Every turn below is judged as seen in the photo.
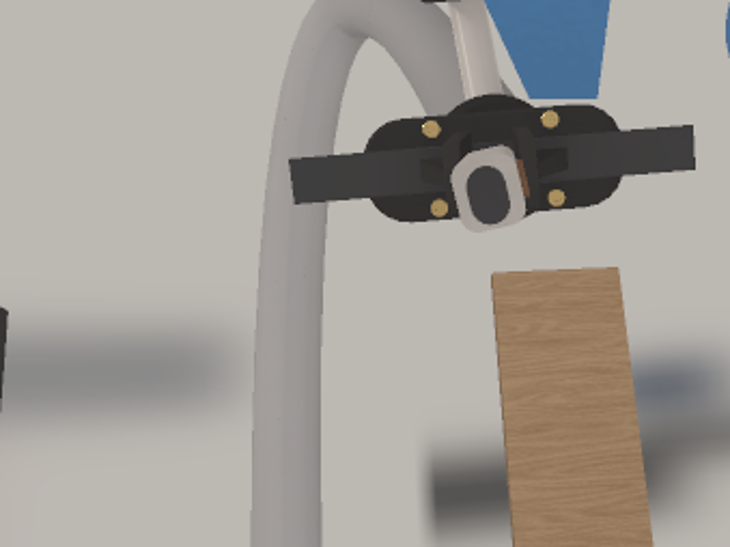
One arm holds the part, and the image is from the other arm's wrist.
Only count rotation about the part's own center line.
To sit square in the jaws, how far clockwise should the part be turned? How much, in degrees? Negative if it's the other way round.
8

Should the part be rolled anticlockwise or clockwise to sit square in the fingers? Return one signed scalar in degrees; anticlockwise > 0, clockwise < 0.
-8
